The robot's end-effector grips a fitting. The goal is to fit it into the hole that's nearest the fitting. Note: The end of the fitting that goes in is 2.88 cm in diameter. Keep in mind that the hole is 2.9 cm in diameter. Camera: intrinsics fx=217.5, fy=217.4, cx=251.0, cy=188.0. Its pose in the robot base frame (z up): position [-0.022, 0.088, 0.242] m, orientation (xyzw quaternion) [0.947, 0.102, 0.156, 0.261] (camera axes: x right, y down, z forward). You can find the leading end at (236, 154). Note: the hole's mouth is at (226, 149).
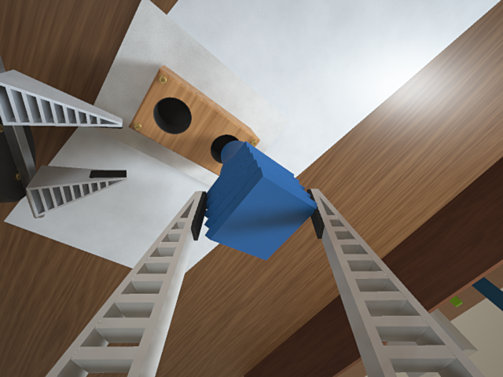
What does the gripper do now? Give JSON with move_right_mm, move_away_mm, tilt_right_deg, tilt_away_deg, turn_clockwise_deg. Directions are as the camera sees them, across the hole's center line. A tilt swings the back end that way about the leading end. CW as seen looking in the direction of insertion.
{"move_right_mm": -6.7, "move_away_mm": -3.1, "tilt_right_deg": 1, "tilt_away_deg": 0, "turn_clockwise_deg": 0}
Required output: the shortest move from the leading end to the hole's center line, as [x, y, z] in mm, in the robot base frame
[-7.3, -1.3, 0.0]
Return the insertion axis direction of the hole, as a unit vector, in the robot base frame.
[0.00, 0.00, -1.00]
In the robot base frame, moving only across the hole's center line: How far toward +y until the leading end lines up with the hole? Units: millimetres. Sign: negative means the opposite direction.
-1
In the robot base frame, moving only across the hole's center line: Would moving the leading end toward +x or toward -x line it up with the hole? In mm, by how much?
-x, 7 mm
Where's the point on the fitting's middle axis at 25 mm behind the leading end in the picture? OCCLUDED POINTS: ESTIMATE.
(241, 167)
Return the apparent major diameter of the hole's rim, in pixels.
30 px
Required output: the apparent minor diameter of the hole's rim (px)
28 px
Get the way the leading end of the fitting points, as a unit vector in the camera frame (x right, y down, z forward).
[-0.22, -0.53, 0.82]
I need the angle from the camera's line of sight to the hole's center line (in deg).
23.6°
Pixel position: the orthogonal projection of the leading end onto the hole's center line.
(228, 154)
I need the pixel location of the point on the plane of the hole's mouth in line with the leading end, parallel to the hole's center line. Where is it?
(233, 149)
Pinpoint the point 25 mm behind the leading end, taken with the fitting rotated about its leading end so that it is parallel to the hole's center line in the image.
(241, 166)
